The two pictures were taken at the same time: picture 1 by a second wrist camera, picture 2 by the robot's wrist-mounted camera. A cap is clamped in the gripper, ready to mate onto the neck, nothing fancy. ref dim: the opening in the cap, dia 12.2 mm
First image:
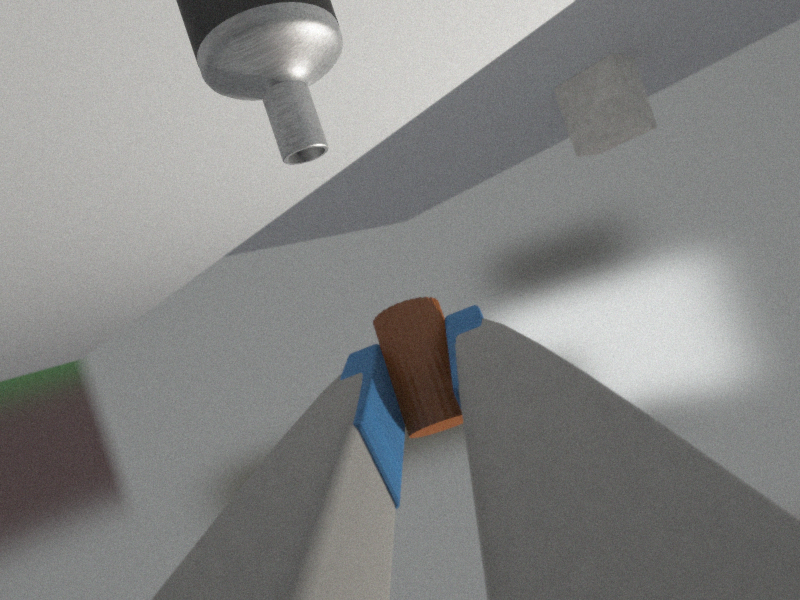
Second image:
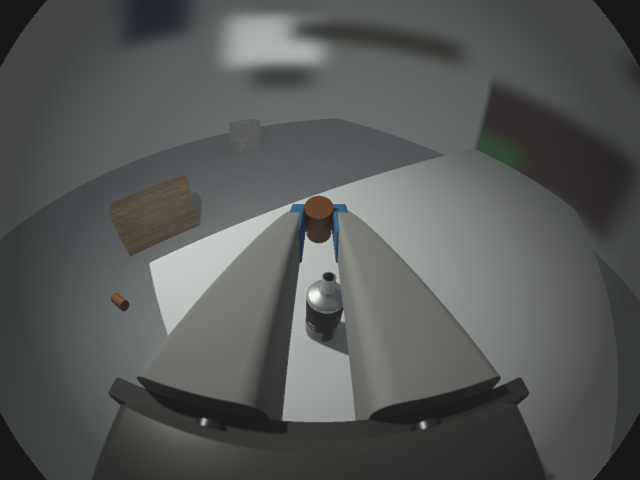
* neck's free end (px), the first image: (306, 155)
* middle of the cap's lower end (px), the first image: (405, 313)
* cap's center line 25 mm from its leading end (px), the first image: (439, 411)
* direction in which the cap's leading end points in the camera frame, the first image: [-0.30, -0.88, 0.36]
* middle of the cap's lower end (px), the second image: (318, 232)
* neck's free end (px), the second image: (329, 276)
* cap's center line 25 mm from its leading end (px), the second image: (318, 210)
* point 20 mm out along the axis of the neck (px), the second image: (331, 259)
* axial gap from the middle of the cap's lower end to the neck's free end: 44.5 mm
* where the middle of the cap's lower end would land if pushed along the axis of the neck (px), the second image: (315, 276)
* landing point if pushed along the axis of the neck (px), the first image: (347, 139)

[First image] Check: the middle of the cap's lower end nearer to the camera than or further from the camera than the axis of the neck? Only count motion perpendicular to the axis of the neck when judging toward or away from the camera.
nearer

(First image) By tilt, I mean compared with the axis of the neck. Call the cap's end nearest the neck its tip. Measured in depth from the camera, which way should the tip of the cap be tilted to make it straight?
Toward the camera

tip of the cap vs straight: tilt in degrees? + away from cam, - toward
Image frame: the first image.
+21°

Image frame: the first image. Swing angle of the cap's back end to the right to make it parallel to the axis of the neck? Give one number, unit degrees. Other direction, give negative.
0

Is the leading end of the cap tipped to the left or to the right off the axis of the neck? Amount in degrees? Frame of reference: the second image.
right, 1°

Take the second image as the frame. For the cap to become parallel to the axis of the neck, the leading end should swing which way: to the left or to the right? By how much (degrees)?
left, 1°
